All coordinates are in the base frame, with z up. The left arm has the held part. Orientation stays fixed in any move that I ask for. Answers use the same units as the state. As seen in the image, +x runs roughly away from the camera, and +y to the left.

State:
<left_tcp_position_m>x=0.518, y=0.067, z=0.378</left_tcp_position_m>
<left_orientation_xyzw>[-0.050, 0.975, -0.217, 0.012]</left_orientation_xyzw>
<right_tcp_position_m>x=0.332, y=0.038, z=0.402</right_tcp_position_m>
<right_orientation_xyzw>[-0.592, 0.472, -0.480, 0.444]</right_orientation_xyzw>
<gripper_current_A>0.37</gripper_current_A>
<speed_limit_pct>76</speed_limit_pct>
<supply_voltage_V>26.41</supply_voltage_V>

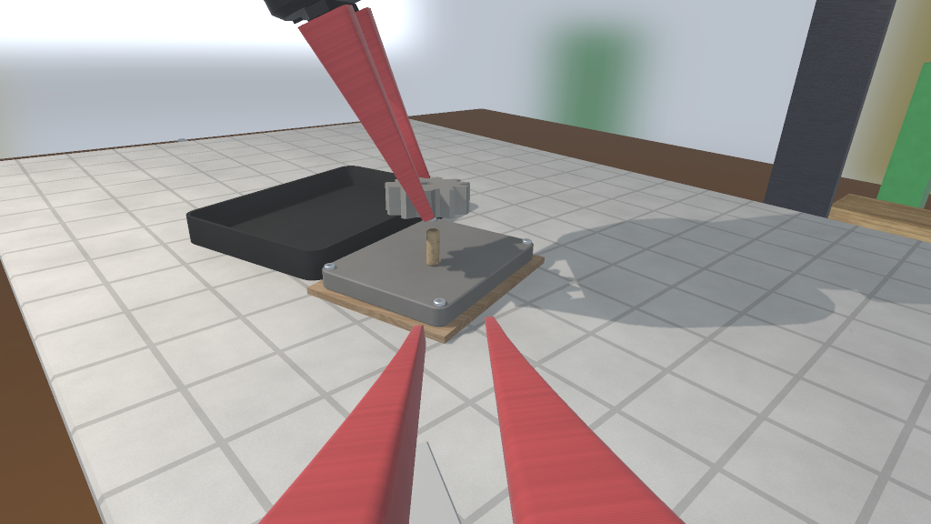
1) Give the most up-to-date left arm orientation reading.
[-0.050, 0.975, -0.217, 0.012]

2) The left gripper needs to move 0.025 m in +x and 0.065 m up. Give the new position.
x=0.543, y=0.067, z=0.443
